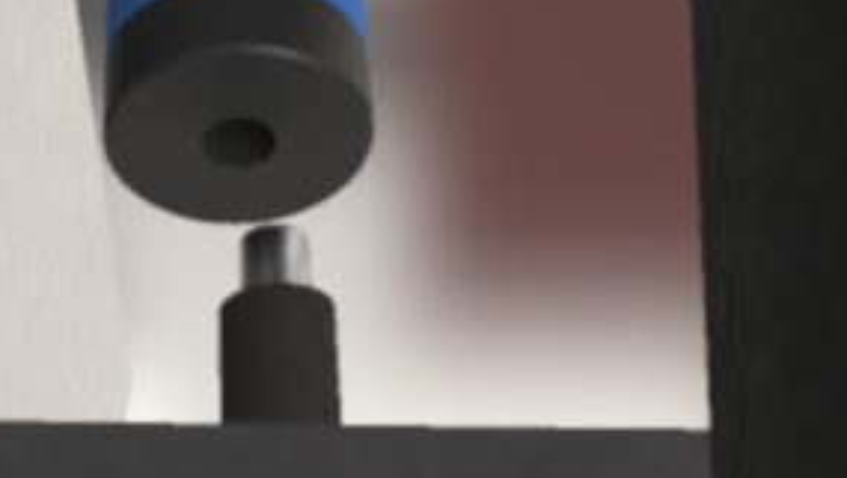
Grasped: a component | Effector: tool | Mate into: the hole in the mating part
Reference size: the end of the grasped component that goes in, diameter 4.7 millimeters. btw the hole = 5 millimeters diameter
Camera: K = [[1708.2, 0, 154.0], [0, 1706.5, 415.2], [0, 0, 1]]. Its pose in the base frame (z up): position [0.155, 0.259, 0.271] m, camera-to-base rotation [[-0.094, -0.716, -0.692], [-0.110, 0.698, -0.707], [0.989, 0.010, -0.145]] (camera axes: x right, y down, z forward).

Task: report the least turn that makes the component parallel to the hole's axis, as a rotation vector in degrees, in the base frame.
[0, 1, -6]
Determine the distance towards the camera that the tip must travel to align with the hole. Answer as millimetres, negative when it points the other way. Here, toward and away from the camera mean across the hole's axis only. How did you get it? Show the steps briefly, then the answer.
Tip at (273, 241), hole at (238, 144)
Gap along the axis ≈ 6.4 mm
Pushed straight in, it lands at (271, 167)
Its miss has a component of 24.7 px further from the camera
Scale that way ≈ 9.61 px/mm
Offset = 24.7 / 9.61 = 2.6 mm
Answer: 2.6
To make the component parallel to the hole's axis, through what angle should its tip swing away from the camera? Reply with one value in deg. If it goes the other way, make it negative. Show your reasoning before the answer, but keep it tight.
Tip at (273, 241)
10 mm back along its center line: (279, 375)
If it were straight, that would be at (278, 366)
The difference has a component of 9.6 px further from the camera
At about 8.57 px/mm, that's 9.6 / 8.57 = 1.1 mm
Its back end leans asin(1.1 / 10) = 6° that way, so its tip points nearer to the camera
Answer: 6
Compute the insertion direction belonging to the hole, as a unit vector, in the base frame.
[0.24, -0.97, -0.08]
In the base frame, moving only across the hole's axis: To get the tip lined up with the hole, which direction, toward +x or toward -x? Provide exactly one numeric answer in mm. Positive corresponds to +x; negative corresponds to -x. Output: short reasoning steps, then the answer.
Move to the right ≈ -2.2 mm, along [-0.03, -0.09, 1.00]
Move further from the camera ≈ -2.6 mm, along [-0.97, -0.24, -0.05]
x: -2.2 × -0.03 + -2.6 × -0.97 = 2.6 mm
Answer: 2.6
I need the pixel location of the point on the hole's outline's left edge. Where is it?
(200, 145)
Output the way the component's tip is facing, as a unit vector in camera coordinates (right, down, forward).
[0.00, -0.90, 0.43]
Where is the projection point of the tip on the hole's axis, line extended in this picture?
(239, 218)
